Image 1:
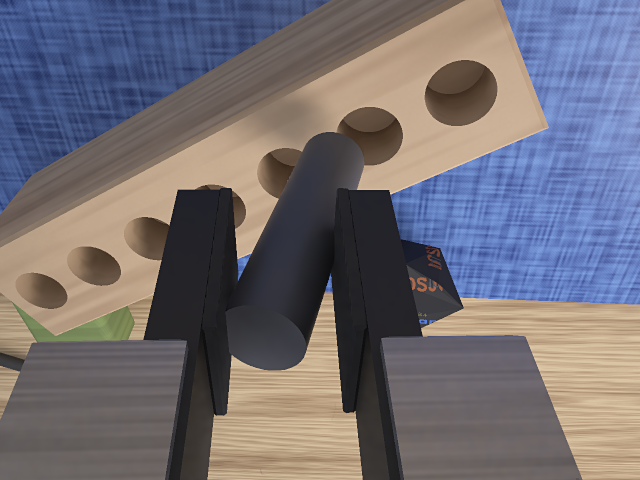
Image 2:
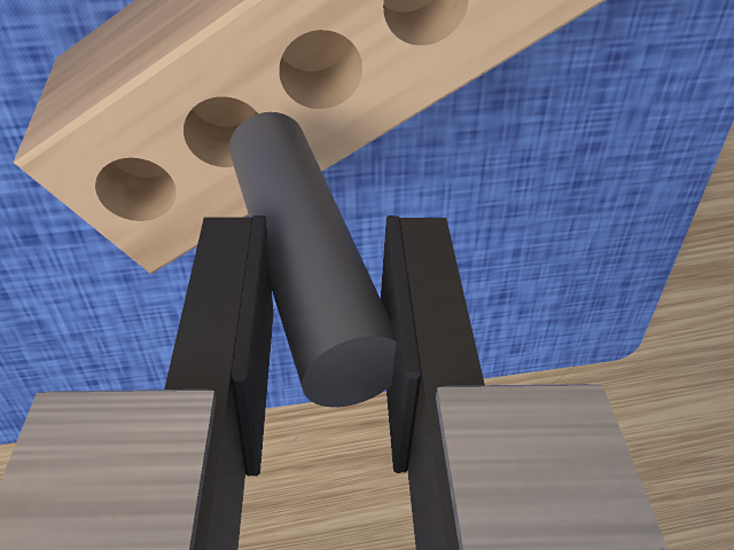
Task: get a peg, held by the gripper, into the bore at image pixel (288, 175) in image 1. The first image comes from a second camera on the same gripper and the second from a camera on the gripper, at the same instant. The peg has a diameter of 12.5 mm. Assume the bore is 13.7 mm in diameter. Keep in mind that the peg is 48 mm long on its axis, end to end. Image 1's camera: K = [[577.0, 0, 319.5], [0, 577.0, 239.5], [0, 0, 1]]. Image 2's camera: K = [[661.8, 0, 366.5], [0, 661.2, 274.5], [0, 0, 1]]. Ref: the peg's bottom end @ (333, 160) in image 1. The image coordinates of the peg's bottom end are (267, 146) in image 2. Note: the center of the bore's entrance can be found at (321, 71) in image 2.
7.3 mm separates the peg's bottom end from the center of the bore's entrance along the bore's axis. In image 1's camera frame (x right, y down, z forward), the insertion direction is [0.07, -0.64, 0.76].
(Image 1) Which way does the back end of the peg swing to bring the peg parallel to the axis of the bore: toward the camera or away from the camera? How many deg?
Away, 1°
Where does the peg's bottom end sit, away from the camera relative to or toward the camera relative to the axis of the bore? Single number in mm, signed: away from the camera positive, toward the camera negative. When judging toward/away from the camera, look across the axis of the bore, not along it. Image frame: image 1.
-10.0
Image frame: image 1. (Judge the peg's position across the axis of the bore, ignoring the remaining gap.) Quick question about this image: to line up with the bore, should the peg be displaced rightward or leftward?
It should be displaced leftward.
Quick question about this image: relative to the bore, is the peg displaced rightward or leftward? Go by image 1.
It's displaced rightward.
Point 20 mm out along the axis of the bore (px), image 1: (277, 233)
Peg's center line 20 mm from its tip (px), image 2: (296, 221)
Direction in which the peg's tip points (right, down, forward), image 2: [-0.31, -0.67, 0.67]
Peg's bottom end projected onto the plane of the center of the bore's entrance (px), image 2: (265, 123)
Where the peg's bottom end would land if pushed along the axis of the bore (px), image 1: (334, 141)
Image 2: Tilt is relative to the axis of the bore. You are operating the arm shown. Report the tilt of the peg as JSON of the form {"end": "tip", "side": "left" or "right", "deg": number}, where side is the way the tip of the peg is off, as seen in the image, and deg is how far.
{"end": "tip", "side": "left", "deg": 9}
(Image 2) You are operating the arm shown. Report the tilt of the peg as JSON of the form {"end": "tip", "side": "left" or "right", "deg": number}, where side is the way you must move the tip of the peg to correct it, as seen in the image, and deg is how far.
{"end": "tip", "side": "right", "deg": 9}
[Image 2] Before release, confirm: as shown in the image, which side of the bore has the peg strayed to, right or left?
Left
